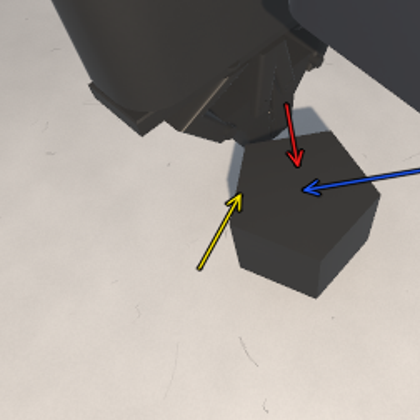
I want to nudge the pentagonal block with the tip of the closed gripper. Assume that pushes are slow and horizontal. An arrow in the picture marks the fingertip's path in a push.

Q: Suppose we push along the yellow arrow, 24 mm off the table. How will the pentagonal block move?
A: It slides, and turns clockwise by about 40° (seen from above).
